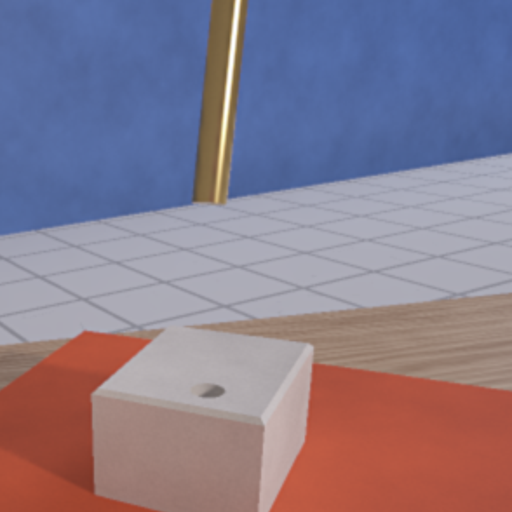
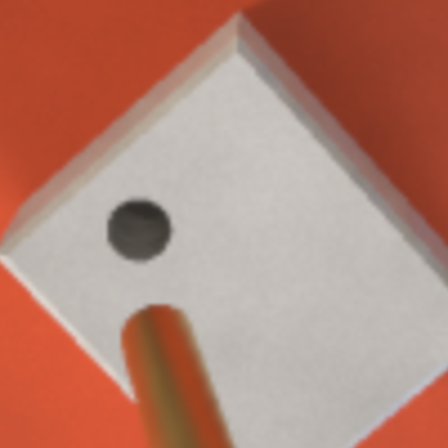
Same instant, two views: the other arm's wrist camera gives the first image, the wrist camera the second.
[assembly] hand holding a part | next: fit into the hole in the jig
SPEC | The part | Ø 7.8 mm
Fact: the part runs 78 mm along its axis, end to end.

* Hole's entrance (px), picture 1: (207, 390)
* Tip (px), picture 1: (208, 203)
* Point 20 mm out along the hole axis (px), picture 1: (210, 312)
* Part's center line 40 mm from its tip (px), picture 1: (228, 13)
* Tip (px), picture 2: (156, 337)
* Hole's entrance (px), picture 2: (139, 230)
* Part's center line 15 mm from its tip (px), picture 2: (179, 408)
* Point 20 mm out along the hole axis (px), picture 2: (128, 268)
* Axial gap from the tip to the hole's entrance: 44 mm
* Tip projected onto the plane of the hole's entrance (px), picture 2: (174, 239)
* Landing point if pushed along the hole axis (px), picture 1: (202, 382)

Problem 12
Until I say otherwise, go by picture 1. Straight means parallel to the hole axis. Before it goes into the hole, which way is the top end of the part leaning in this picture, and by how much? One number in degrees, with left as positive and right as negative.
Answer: -4°

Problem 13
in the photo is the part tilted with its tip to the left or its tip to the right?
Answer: left

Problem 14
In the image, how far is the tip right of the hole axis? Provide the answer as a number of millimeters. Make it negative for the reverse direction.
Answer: -1

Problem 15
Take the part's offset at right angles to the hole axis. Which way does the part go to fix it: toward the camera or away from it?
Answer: Toward the camera, 5 mm.

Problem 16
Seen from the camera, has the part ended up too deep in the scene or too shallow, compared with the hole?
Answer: Too deep

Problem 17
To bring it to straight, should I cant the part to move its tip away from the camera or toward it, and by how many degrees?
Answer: Tip away from the camera, 15°

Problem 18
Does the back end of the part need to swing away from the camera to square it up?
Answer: No
